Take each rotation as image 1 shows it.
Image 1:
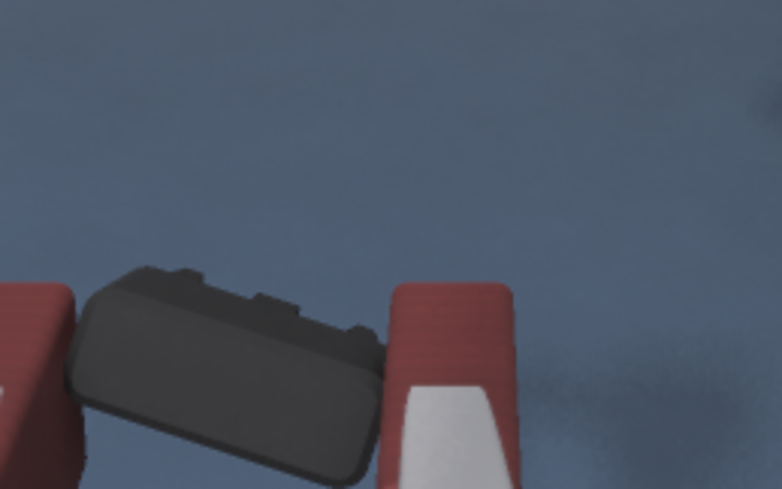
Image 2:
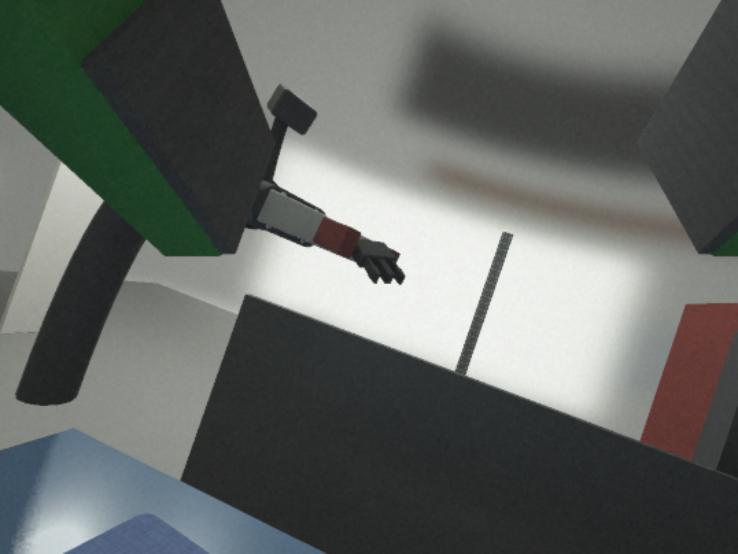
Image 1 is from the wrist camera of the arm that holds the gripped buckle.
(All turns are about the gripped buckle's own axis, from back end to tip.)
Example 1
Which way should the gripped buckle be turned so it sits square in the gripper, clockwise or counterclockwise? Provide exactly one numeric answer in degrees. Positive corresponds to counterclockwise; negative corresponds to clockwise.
18

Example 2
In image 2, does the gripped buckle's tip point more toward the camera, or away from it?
toward

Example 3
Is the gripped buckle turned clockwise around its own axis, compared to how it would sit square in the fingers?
yes
